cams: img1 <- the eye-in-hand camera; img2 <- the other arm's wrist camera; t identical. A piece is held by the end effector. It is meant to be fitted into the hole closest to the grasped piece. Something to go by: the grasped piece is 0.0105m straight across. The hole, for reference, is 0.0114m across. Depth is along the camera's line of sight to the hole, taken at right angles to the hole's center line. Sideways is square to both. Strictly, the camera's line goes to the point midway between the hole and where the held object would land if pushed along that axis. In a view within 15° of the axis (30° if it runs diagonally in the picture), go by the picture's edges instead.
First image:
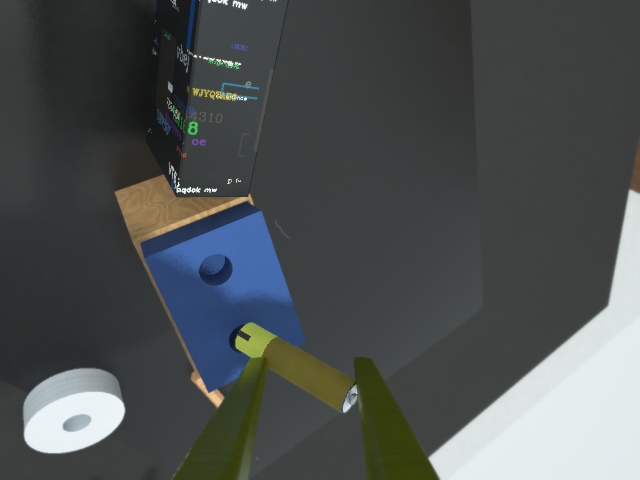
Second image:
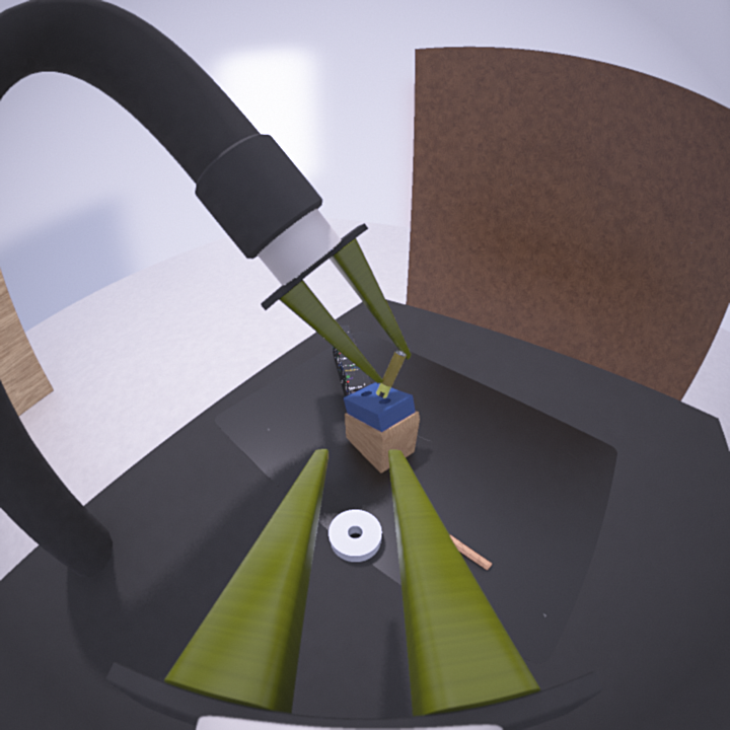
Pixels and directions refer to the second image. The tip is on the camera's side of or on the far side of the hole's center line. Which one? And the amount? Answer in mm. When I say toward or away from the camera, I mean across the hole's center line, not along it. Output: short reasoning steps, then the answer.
The second image: tip at (381, 395), hole at (384, 401)
The first image: tip at (244, 335), hole at (244, 338)
Let g be the gap along the axis, d the offset away from the second image's camera, and s the offset to the right in the second image
s ≈ -2.1 mm
In the second image it looks 6.3 mm out along the axis: 0.9 g + 0.45 d = 6.3
In the first image it looks -0.8 mm out along the axis: 0.53 g - 0.65 d + 0.55 s = -0.8
Solving: g = 5.2 mm, d = 3.7 mm
Final answer: 3.7 mm to the far side

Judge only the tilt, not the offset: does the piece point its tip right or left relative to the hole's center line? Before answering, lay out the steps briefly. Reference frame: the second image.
Tip at (381, 395)
30 mm back along its center line: (394, 366)
If it were straight, that would be at (374, 364)
The difference has a component of 18.8 px right
At about 1.13 px/mm, that's 18.8 / 1.13 = 16.6 mm
Its back end leans asin(16.6 / 30) = 34° that way, so its tip points left
Final answer: Left

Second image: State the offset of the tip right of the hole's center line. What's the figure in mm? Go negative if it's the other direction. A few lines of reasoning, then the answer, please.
Tip at (381, 395), hole at (384, 401)
Gap along the axis ≈ 5.2 mm
Pushed straight in, it lands at (382, 399)
Its miss has a component of 2.3 px left
Scale that way ≈ 1.09 px/mm
Offset = 2.3 / 1.09 = 2.1 mm
Final answer: -2.1

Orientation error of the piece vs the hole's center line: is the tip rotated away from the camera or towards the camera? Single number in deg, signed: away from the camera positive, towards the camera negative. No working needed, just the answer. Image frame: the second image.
+3
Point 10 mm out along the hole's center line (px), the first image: (251, 351)
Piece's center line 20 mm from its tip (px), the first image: (289, 361)
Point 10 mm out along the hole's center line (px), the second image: (382, 391)
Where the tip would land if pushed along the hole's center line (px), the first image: (240, 329)
